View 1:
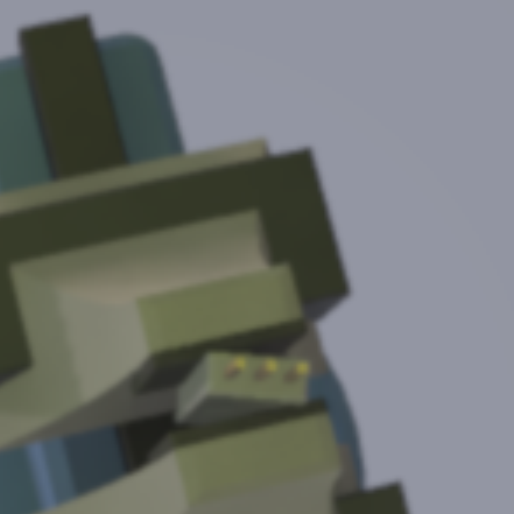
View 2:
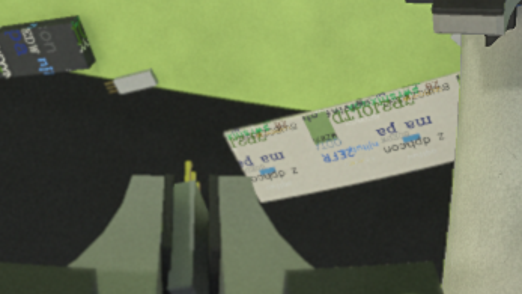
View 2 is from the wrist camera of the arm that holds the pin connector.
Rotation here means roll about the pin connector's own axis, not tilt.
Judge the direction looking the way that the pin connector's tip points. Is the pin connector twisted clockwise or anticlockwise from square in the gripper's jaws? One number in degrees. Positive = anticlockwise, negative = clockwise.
18
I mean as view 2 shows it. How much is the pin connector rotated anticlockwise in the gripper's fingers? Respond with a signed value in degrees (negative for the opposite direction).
18
